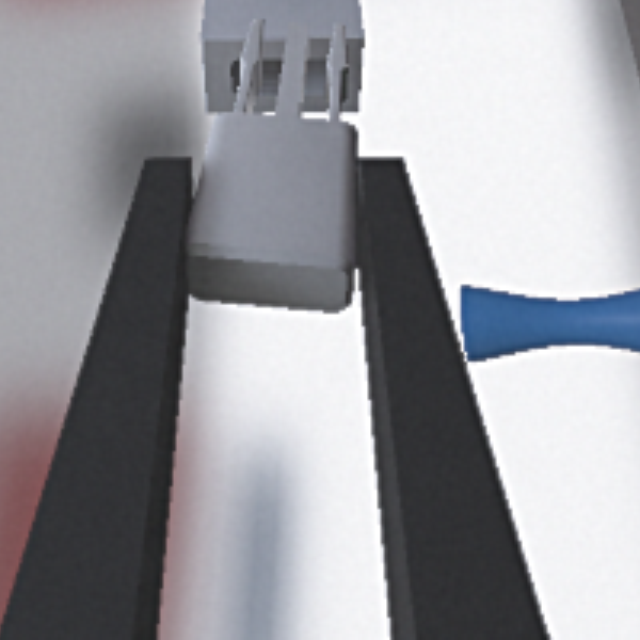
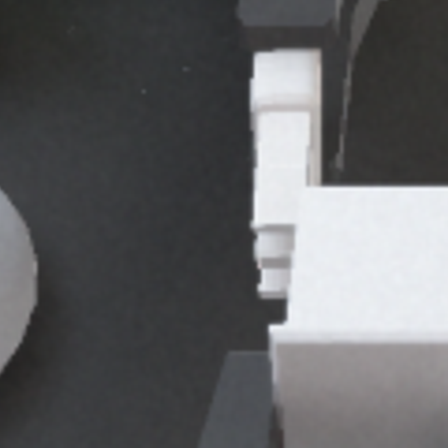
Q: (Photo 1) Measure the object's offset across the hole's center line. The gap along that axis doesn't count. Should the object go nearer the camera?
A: No

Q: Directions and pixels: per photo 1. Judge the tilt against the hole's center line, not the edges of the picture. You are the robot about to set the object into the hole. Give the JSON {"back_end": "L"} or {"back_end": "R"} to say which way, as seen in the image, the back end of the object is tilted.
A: {"back_end": "L"}

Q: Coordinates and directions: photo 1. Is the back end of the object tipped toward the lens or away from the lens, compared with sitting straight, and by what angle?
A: Toward the lens, 3°

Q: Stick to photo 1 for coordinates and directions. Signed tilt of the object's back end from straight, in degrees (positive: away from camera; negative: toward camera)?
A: -3°

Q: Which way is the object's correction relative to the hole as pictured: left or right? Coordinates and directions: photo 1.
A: Left

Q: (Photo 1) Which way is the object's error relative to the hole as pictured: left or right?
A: Right

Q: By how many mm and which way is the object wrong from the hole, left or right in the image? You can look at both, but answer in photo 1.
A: 3.0 mm right
